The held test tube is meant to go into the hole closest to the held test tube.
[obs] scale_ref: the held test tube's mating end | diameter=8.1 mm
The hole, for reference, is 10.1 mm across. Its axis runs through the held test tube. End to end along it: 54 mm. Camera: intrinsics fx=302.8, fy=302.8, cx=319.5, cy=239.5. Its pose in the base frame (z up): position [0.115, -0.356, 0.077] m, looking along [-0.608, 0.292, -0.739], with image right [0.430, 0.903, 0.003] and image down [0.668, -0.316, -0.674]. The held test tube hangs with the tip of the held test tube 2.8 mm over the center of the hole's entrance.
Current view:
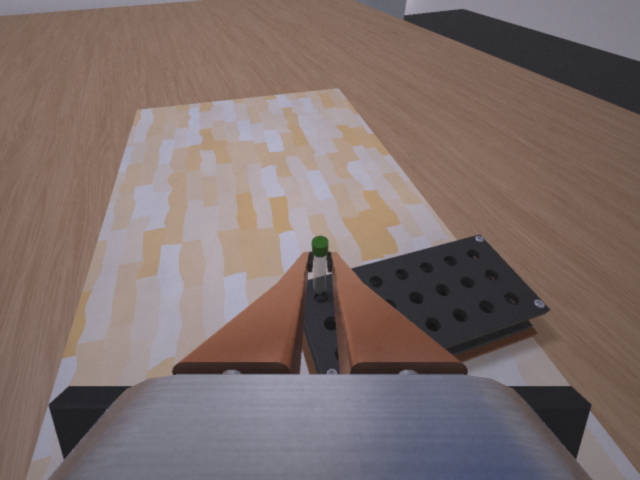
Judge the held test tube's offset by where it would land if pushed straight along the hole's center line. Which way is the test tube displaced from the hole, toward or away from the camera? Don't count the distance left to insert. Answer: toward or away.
away
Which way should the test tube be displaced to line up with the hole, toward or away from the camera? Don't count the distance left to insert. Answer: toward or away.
toward
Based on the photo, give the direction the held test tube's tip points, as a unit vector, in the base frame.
[0.00, -0.01, -1.00]
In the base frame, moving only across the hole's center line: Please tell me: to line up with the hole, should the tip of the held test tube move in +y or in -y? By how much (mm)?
+y, 0.6 mm
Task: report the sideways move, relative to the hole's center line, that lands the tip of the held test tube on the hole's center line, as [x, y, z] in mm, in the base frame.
[1.6, 0.6, 0.0]
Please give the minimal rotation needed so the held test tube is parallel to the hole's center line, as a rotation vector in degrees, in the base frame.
[0, 0, 0]
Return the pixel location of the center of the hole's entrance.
(321, 296)
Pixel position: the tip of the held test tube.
(319, 293)
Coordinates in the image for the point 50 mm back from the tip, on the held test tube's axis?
(320, 245)
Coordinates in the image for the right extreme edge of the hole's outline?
(328, 297)
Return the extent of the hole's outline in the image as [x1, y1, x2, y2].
[314, 290, 328, 303]
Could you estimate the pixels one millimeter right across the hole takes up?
1.4
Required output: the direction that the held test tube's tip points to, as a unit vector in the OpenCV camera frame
[-0.01, 0.68, 0.74]
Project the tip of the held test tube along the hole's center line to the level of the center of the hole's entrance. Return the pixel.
(319, 295)
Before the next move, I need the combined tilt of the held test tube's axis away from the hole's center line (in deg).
0°
